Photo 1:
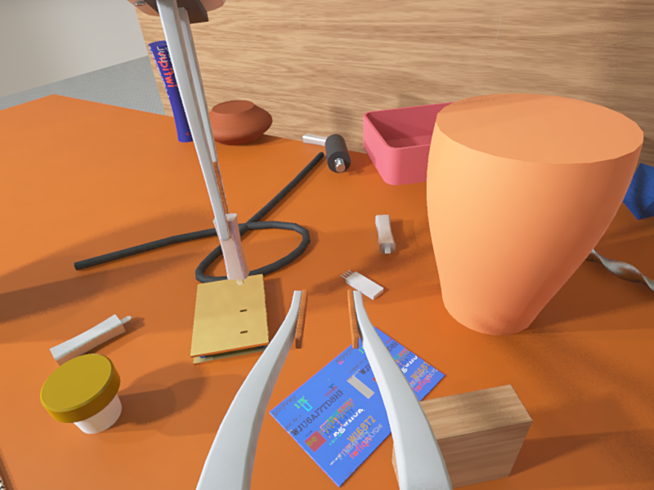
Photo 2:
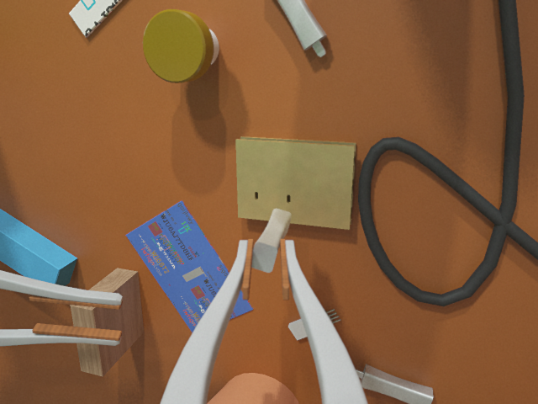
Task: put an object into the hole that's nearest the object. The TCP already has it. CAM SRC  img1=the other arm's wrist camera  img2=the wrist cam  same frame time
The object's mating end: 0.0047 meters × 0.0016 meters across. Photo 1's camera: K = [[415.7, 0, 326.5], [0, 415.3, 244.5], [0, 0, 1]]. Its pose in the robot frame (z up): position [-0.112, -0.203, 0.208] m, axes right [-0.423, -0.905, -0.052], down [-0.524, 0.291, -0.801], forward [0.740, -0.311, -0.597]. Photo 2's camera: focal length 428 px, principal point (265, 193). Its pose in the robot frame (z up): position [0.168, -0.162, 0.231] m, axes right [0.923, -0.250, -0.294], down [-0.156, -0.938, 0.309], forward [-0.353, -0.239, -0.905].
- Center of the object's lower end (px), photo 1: (240, 284)
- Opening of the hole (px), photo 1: (243, 310)
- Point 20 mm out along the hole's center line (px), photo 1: (238, 288)
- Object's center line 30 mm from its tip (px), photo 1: (231, 244)
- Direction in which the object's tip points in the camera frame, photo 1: [0.08, 0.85, 0.52]
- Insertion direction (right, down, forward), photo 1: [0.05, 0.80, 0.60]
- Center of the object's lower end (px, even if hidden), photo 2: (282, 216)
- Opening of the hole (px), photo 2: (288, 199)
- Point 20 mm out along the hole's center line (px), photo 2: (279, 211)
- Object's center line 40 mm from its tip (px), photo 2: (267, 248)
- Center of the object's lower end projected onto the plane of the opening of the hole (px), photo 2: (292, 202)
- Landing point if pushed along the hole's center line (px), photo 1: (246, 307)
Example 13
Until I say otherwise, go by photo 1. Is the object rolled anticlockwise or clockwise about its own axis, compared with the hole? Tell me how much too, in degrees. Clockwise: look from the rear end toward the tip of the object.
Unclear from this view: somewhere between 24° clockwise and 6° anticlockwise. I'd look again from closer, or from another side.
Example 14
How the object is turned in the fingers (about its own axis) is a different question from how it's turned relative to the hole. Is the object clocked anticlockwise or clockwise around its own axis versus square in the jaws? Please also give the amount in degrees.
Can't tell exactly from this view: somewhere between 37° clockwise and 7° clockwise. A closer look or another angle would help.
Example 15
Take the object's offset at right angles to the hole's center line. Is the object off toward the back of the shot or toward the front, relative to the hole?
Toward the back
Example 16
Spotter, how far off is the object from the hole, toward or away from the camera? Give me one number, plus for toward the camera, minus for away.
-2 mm
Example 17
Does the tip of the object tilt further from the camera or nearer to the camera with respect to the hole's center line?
Nearer
